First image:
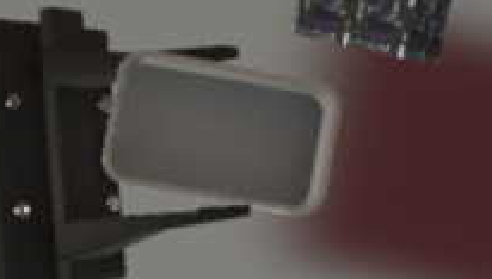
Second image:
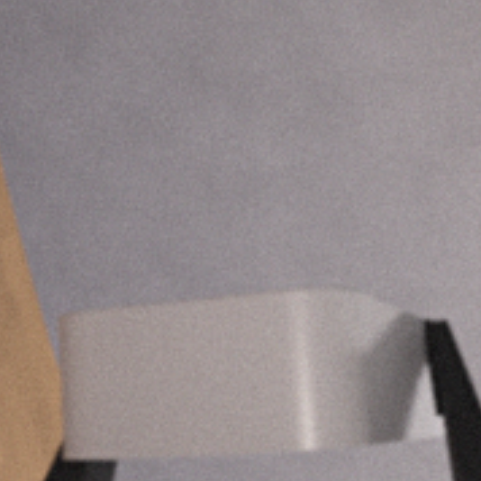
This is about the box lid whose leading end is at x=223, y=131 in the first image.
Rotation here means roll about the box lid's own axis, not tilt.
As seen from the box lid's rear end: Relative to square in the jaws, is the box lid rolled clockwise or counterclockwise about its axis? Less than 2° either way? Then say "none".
Counterclockwise
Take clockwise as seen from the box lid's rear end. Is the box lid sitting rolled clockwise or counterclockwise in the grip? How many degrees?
14° counterclockwise
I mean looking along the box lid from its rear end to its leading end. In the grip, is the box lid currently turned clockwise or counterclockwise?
Counterclockwise
